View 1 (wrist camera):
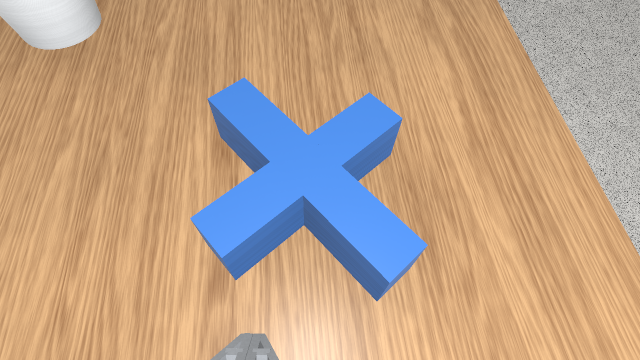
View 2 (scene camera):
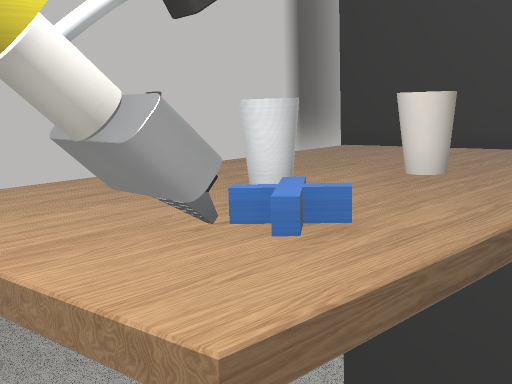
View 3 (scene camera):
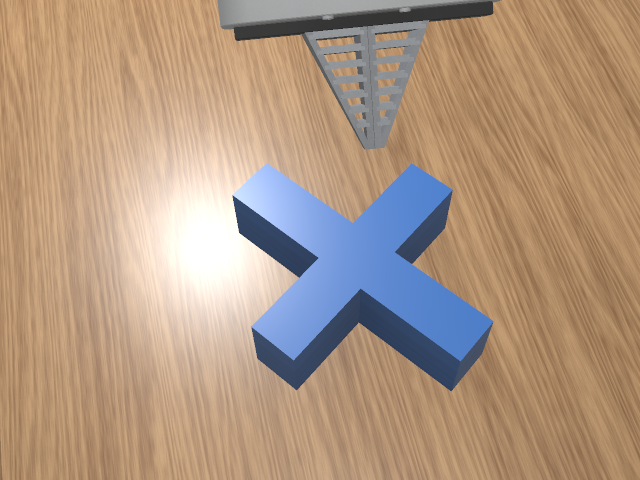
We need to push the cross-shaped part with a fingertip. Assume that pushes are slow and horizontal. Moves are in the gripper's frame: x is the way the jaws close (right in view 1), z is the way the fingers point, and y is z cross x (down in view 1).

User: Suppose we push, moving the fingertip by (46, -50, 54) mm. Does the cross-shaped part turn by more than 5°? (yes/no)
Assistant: yes

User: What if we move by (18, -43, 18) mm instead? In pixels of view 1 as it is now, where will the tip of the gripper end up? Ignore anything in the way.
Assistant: (301, 221)

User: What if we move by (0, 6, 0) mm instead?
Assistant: (253, 354)

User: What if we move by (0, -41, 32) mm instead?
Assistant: (262, 213)

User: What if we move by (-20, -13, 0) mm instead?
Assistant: (198, 312)

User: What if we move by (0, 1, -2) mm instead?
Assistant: (252, 348)
